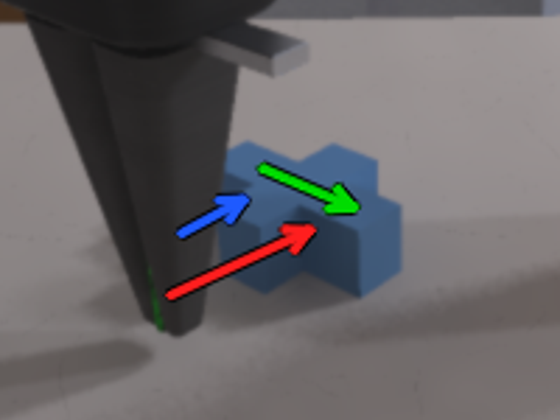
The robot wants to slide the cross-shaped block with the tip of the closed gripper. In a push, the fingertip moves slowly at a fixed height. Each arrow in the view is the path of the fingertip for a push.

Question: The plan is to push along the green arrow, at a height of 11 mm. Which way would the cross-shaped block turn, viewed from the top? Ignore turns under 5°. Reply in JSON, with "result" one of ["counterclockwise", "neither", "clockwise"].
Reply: {"result": "clockwise"}

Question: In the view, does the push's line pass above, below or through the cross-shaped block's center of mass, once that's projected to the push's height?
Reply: Above it

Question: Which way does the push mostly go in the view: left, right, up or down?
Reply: right

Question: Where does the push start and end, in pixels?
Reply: From [262, 168] to [353, 207]
